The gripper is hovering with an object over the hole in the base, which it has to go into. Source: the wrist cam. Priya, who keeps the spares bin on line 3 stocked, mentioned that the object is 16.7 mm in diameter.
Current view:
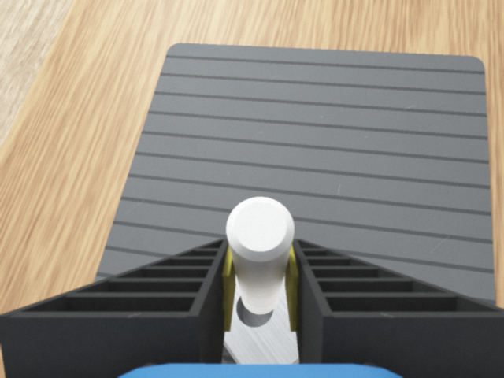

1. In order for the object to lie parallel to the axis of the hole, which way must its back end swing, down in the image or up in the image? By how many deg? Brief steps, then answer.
Bottom at (260,295)
50 mm back along its center line: (260,268)
If it were straight, that would be at (242,270)
The difference has a component of 0.8 px up in the image
At about 2.95 px/mm, that's 0.8 / 2.95 = 0.3 mm
Its back end leans asin(0.3 / 50) = 0° that way
Answer: 0 degrees

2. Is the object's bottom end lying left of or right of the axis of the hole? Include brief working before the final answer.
Bottom at (260,295), hole at (254,307)
Gap along the axis ≈ 38.7 mm
Pushed straight in, it lands at (269,308)
Its miss has a component of 14.5 px right
Scale that way ≈ 1.88 px/mm
Offset = 14.5 / 1.88 = 7.7 mm
Answer: right

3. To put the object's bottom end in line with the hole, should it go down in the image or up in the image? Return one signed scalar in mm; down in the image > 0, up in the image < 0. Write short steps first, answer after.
Bottom at (260,295), hole at (254,307)
Gap along the axis ≈ 38.7 mm
Pushed straight in, it lands at (269,308)
Its miss has a component of 0.9 px down in the image
Scale that way ≈ 1.95 px/mm
Offset = 0.9 / 1.95 = 0.5 mm
Answer: -0.5

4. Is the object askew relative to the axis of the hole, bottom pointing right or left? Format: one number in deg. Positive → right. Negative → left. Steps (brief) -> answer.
Bottom at (260,295)
50 mm back along its center line: (260,268)
If it were straight, that would be at (242,270)
The difference has a component of 17.7 px right
At about 2.94 px/mm, that's 17.7 / 2.94 = 6.0 mm
Its back end leans asin(6.0 / 50) = 7° that way, so its bottom points left
Answer: -7

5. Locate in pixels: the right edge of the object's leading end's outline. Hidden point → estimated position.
(274,295)

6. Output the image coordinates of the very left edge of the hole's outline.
(236,307)

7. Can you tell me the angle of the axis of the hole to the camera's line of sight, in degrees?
11

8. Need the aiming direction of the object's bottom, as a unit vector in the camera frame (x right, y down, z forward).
[0.00, 0.41, 0.91]

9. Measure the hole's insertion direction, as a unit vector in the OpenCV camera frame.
[0.12, 0.41, 0.91]

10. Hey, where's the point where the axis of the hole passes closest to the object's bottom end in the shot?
(243,294)
